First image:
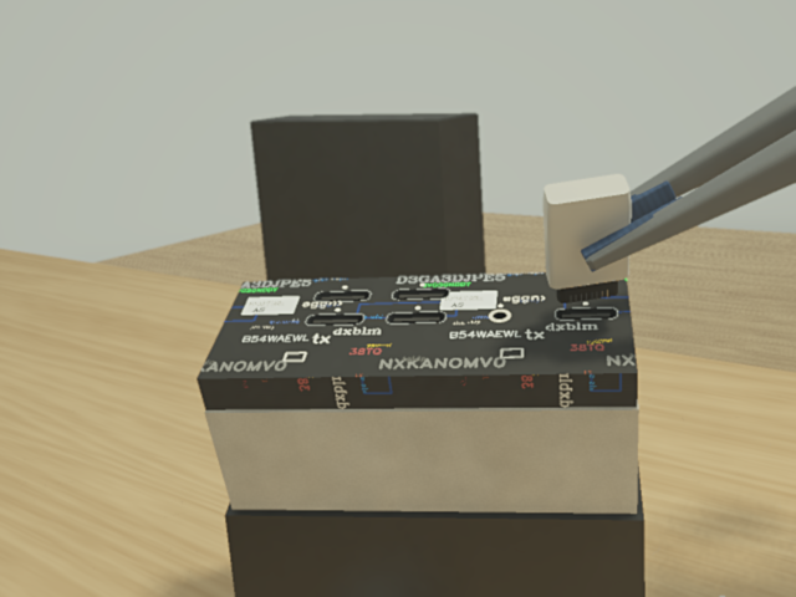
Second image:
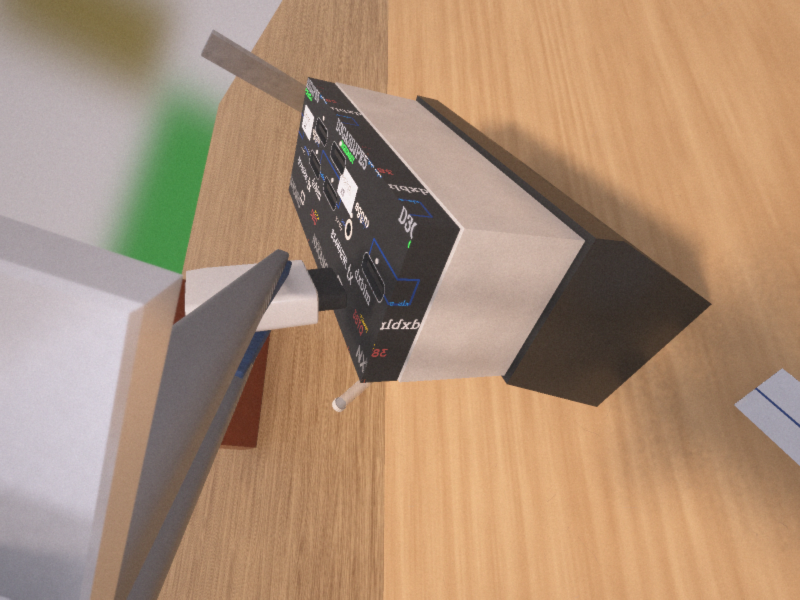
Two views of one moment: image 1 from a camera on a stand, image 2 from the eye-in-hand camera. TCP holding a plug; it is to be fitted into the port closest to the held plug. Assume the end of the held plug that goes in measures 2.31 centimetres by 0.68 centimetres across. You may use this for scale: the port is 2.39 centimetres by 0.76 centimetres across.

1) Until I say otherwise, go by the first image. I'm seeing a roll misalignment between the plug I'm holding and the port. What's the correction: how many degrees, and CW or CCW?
10.3° CW

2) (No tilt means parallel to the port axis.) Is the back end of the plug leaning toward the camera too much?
Yes

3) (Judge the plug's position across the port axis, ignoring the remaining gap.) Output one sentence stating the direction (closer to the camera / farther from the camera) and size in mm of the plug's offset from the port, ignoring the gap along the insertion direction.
The plug is 5 mm closer to the camera.

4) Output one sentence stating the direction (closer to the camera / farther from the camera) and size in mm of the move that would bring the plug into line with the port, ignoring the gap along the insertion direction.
Move it 5 mm farther from the camera.

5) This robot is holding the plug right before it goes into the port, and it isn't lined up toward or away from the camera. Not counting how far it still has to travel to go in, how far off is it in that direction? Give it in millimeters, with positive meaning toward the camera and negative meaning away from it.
+5 mm
